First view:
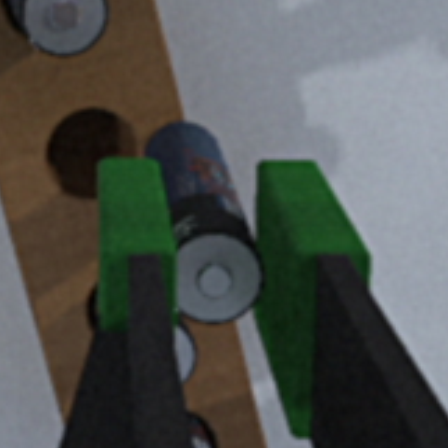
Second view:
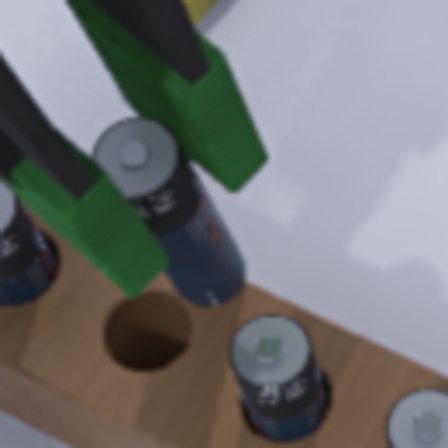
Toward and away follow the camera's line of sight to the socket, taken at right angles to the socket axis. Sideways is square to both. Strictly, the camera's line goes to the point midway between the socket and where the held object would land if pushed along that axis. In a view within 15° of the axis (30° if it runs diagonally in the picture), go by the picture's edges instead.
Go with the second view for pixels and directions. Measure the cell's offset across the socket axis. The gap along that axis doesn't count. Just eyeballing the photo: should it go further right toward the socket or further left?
It should go further left.

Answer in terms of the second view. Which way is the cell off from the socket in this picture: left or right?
right

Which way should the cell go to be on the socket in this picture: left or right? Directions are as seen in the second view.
left

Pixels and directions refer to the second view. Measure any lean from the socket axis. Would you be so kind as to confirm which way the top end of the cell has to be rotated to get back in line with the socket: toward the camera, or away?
Away

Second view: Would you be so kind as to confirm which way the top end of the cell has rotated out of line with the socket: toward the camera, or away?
Toward

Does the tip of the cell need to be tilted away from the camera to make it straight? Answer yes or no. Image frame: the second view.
no

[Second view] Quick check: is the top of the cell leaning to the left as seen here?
Yes.

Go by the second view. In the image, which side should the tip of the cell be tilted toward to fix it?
Left

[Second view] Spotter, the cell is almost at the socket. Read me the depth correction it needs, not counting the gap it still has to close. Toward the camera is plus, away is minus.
+5.5 mm

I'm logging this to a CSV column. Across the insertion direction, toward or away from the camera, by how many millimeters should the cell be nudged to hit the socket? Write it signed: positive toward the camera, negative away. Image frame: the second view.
5.5

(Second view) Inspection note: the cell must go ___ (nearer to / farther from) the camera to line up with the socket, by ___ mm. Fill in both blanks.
Nearer to, 5.5 mm
